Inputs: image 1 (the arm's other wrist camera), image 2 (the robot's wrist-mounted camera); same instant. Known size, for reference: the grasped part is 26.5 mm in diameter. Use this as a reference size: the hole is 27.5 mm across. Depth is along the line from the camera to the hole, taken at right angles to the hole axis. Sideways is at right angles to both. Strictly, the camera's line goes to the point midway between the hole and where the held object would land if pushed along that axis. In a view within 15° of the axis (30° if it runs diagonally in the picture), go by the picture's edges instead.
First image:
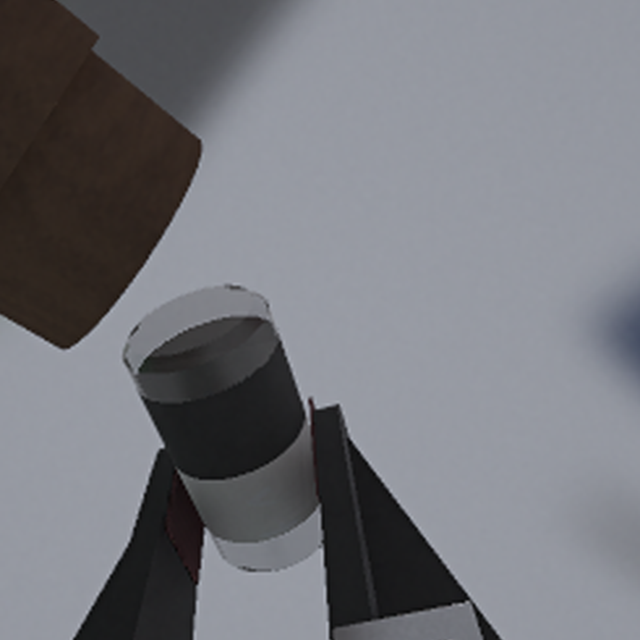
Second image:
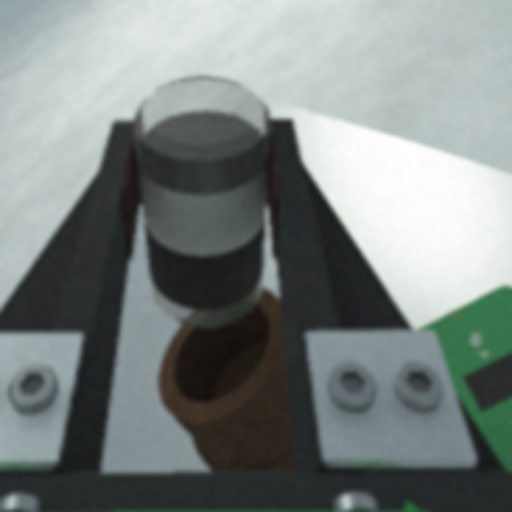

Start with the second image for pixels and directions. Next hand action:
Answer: Tilt the grasped part's back end 23° to the left and 23° away from the viewer, pivoting on its leading end. Shift the grasped part 7.1 mm to the left. Then guide it straight in.
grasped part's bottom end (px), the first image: (190, 318)
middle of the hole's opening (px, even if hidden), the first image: (126, 243)
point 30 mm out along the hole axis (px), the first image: (275, 346)
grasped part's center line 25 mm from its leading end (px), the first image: (238, 431)
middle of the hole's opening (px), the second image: (221, 348)
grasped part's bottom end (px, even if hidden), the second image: (207, 283)
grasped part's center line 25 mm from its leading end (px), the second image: (204, 206)
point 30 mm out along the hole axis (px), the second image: (151, 266)
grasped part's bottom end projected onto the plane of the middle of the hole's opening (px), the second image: (243, 328)
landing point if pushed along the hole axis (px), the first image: (105, 262)
